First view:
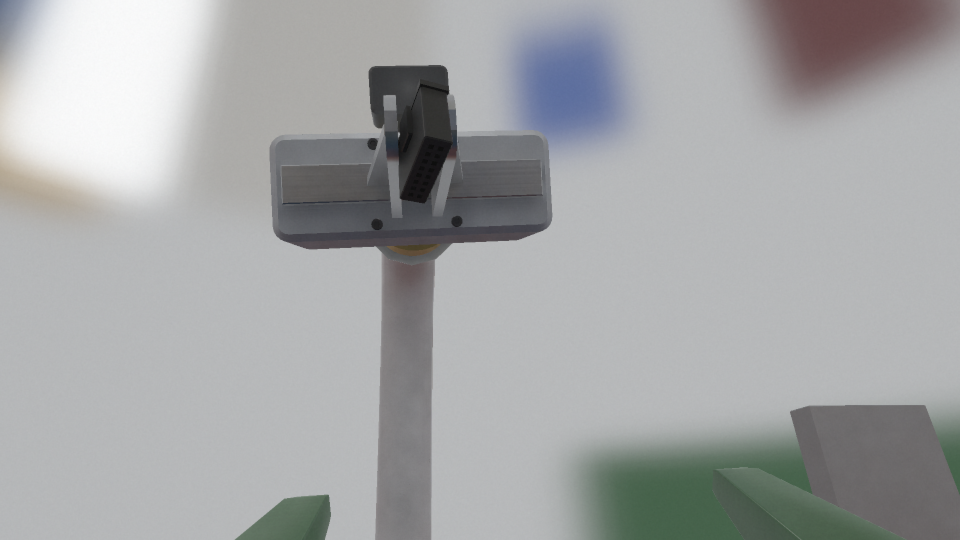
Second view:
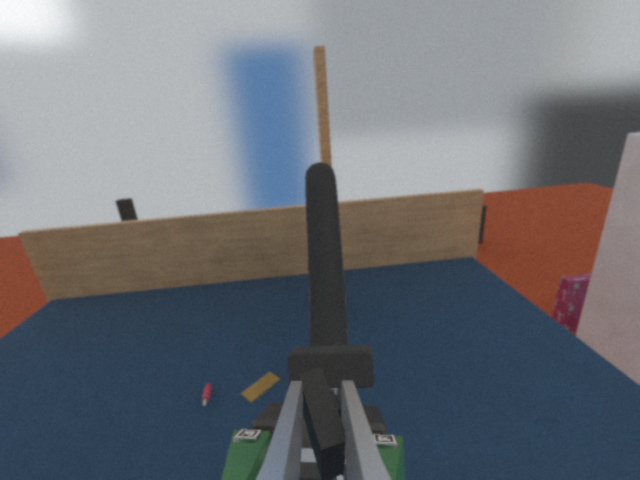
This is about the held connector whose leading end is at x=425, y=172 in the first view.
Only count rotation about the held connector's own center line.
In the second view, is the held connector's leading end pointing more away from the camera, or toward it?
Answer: away
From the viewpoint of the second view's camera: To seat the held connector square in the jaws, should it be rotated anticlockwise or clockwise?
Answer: clockwise
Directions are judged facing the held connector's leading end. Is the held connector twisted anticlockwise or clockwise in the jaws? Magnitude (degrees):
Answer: clockwise, 17.5°
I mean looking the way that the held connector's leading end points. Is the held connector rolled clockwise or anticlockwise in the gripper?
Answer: anticlockwise
